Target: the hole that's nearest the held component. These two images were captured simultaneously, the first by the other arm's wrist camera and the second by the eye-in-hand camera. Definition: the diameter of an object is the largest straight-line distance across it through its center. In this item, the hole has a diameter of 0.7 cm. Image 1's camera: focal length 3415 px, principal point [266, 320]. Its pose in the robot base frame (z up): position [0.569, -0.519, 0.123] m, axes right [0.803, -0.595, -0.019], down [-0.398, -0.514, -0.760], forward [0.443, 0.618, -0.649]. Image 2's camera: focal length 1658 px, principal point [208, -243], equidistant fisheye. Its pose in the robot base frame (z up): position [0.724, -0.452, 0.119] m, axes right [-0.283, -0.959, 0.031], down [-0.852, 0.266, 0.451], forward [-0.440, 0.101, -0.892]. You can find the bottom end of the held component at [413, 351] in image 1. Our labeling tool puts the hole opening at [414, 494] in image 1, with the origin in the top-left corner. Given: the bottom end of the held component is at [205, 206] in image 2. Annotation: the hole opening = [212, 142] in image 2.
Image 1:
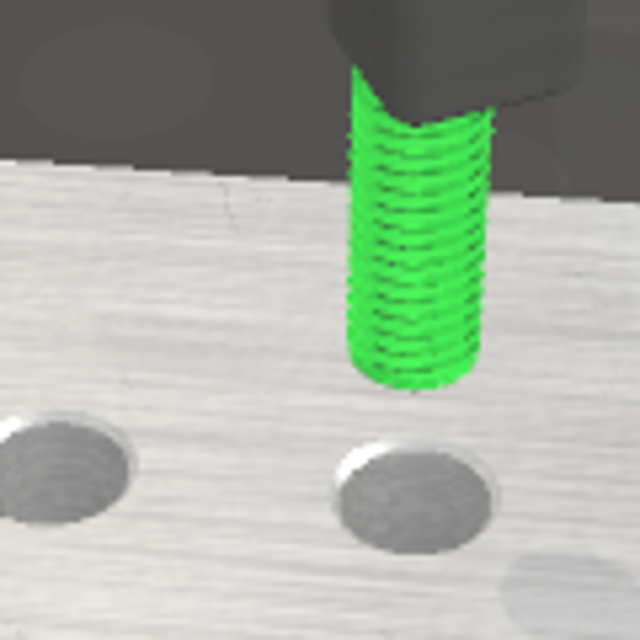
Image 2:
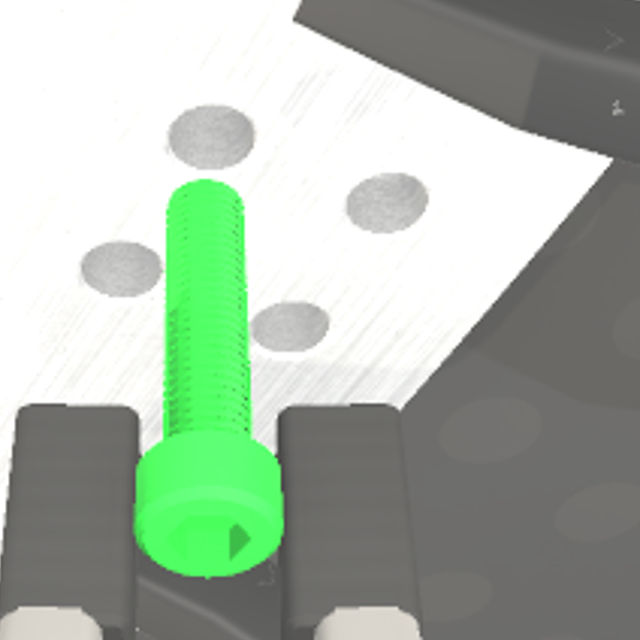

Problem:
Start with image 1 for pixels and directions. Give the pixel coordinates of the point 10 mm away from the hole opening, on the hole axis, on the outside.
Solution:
[417, 327]

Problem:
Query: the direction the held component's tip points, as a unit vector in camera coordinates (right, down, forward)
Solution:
[0.00, 0.78, 0.63]

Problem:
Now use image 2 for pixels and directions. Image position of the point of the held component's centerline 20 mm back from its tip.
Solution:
[207, 395]

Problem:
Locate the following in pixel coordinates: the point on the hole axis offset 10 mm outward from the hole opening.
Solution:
[216, 226]

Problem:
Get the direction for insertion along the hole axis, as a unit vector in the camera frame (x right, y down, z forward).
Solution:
[-0.03, -0.45, 0.89]

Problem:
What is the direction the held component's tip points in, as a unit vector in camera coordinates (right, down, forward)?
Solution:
[-0.01, -0.42, 0.91]

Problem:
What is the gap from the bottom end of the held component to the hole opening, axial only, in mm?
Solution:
7.9 mm

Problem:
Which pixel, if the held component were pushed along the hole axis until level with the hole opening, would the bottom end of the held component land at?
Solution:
[202, 140]

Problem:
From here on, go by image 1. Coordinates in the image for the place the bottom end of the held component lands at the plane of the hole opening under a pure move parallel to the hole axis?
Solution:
[411, 482]

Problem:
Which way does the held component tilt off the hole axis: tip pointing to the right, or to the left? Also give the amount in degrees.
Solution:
left, 1.1 degrees

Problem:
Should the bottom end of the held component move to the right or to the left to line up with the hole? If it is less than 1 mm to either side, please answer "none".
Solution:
none

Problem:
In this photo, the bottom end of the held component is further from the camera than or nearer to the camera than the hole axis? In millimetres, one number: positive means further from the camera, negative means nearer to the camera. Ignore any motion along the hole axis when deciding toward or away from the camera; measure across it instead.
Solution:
0.8

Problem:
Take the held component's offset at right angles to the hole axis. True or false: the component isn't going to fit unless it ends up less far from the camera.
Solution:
True

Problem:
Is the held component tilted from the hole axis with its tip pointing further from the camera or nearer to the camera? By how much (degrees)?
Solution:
nearer, 1.8 degrees

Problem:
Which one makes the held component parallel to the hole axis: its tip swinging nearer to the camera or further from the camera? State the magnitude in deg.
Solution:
further, 1.8 degrees

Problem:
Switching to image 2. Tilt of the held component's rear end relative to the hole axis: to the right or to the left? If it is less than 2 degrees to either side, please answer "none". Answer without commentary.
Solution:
none

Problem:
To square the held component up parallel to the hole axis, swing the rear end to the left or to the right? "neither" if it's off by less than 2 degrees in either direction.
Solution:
neither
